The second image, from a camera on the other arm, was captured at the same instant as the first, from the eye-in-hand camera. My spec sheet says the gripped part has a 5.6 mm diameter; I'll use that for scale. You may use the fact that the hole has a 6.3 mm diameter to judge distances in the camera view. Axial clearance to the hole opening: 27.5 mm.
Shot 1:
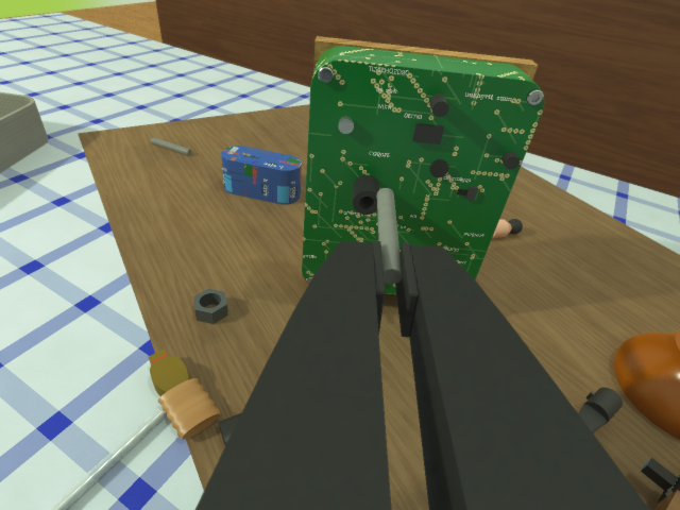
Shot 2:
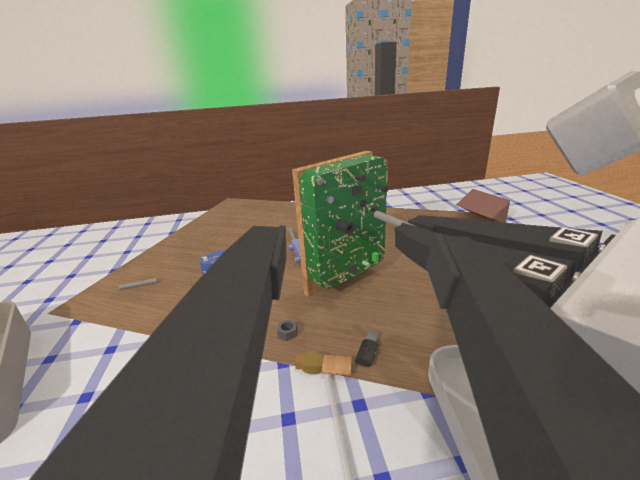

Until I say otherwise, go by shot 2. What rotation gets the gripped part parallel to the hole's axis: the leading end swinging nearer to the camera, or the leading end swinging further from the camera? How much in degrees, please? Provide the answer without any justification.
Further, 1°

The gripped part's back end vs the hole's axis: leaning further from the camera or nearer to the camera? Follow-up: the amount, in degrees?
Further, 1°

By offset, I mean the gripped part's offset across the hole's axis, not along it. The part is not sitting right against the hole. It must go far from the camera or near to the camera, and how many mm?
Far from the camera, by 8.4 mm.
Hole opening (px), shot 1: x=366, y=203
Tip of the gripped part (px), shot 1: x=385, y=195
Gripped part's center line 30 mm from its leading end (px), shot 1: x=389, y=254
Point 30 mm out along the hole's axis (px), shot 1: x=367, y=248
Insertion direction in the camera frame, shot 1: [0.04, -0.63, 0.78]
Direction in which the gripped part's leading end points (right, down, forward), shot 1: [0.04, -0.66, 0.75]
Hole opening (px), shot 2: x=350, y=228
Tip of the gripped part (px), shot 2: x=376, y=214
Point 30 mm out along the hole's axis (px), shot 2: x=375, y=239
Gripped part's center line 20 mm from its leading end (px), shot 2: x=395, y=222
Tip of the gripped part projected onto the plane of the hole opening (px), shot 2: x=352, y=205
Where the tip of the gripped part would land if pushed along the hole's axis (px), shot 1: x=381, y=157

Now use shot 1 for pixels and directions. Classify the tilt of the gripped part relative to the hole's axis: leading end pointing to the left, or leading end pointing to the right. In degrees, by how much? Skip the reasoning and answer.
0°
